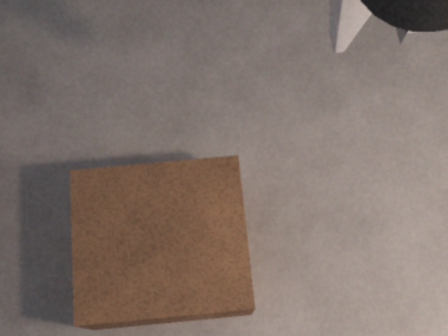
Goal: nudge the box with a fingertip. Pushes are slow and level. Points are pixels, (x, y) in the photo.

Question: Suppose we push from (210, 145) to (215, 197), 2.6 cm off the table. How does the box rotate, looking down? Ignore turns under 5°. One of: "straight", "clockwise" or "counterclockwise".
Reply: clockwise

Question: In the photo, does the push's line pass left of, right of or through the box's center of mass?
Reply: Right of it

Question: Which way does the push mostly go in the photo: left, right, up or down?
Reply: down
